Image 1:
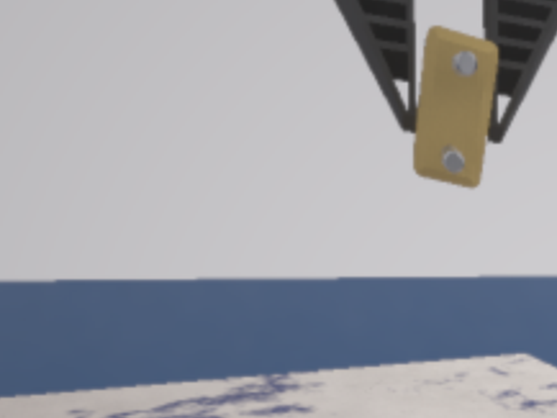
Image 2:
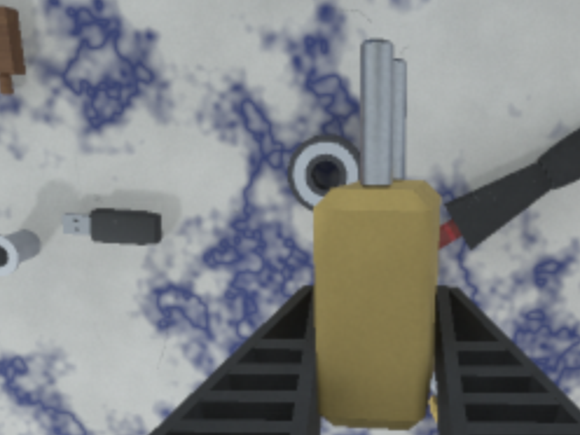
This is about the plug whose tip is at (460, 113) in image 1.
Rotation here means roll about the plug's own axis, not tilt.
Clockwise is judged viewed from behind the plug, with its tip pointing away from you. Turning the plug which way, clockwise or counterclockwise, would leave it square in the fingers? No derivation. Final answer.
Clockwise

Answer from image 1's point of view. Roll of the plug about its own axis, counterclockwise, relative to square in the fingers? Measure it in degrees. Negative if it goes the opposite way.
-7
